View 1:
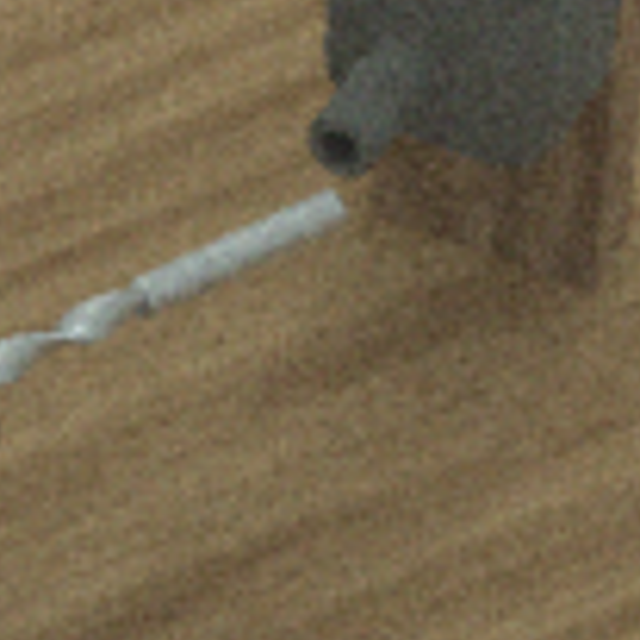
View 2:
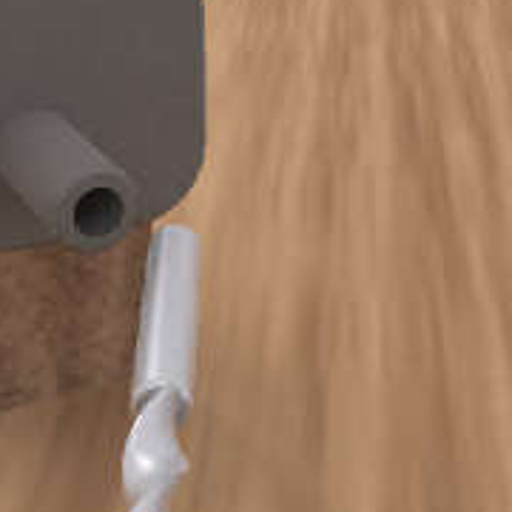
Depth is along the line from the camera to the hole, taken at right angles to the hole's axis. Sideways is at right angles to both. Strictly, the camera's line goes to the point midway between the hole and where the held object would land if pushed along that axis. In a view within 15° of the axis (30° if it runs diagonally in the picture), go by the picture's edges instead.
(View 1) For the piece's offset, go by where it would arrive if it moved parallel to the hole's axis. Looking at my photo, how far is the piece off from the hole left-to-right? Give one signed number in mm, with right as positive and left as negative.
+4.4 mm
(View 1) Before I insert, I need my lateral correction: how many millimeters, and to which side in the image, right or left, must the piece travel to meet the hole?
4.4 mm, left
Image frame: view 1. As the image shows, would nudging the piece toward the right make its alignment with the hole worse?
Yes
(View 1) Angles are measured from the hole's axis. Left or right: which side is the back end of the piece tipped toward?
Left
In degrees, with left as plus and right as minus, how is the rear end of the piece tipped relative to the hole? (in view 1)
+24°
